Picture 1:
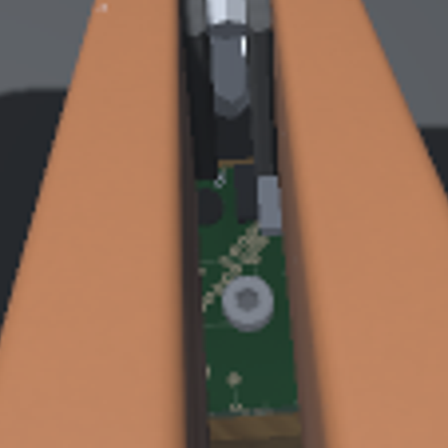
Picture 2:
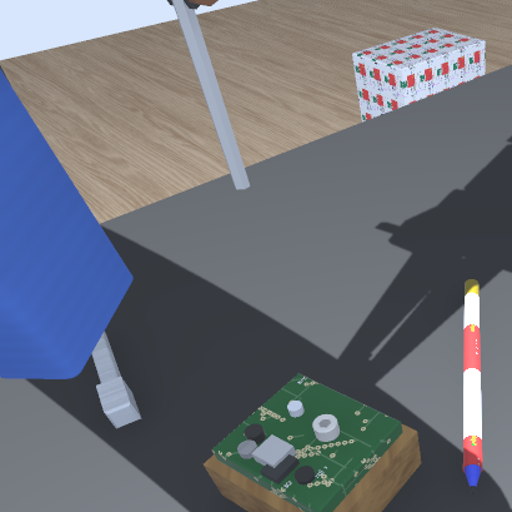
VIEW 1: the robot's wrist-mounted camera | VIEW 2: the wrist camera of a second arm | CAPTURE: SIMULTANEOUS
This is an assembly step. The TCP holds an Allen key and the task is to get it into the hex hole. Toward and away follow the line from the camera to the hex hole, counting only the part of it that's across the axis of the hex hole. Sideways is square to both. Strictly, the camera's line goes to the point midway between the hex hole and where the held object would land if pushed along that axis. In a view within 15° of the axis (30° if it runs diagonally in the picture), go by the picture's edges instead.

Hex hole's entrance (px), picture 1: [247, 298]
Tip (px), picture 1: [231, 88]
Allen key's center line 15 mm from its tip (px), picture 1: [227, 33]
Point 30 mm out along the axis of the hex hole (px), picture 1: [244, 244]
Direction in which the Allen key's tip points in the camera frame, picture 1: [-0.02, 0.53, 0.85]
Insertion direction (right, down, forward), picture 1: [-0.02, 0.53, 0.85]
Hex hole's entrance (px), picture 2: [324, 422]
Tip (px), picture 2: [242, 186]
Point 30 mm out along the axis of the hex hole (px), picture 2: [304, 357]
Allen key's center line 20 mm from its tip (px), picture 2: [210, 89]
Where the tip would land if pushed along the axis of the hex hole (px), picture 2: [321, 426]
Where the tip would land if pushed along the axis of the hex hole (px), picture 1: [244, 287]
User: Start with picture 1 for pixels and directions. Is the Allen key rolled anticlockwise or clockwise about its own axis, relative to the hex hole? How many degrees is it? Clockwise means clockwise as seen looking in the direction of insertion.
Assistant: Can't tell exactly from this view: somewhere between 7° clockwise and 26° anticlockwise. A closer look or another angle would help.
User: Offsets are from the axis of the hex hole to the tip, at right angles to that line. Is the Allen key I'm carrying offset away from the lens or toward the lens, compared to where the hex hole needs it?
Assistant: It's offset away from the lens.
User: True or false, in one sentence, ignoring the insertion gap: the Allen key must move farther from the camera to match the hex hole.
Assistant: False, it must not move farther from the camera.
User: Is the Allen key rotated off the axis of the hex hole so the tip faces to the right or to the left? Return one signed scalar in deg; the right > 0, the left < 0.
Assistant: 0
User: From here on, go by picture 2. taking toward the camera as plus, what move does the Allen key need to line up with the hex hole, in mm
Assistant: -1.5 mm
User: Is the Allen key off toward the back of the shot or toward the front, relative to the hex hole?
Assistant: Toward the front
